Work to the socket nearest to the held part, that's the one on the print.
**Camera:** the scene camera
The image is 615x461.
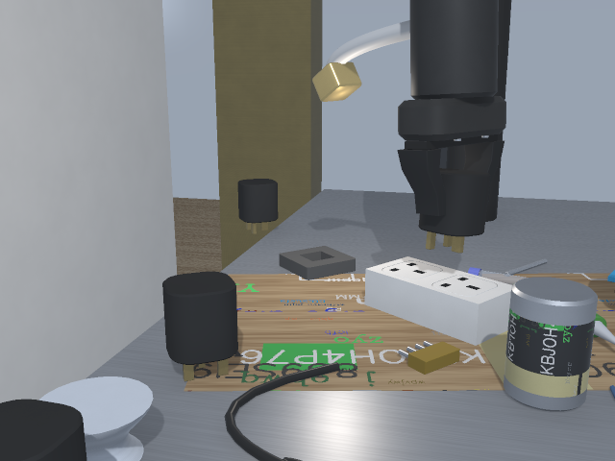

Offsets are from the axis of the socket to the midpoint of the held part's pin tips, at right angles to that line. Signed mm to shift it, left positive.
-13.3 mm
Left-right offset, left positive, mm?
13.3 mm
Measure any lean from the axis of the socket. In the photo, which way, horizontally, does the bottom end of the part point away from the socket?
Left
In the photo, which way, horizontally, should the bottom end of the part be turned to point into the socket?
Right
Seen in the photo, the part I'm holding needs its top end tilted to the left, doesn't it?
Yes
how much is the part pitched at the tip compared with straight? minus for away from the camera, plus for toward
+5°
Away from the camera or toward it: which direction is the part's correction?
Toward the camera.
